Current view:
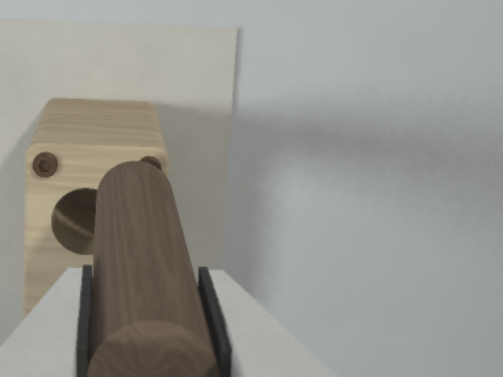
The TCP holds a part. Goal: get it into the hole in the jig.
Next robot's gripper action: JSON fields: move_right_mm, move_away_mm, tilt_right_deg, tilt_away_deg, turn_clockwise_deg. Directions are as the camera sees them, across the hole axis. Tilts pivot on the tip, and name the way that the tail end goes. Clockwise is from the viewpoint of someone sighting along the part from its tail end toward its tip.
{"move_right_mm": -12.4, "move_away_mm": 14.8, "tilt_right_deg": 0, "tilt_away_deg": 0, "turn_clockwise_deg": 0}
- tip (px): [134, 197]
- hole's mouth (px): [86, 221]
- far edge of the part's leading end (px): [134, 233]
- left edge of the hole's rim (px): [51, 221]
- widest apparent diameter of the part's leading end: 76 px
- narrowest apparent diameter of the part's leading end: 72 px
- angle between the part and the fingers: 0.0°
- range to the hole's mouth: 19.1 cm
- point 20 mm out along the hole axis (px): [83, 254]
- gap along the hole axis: 20.5 mm
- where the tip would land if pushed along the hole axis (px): [132, 170]
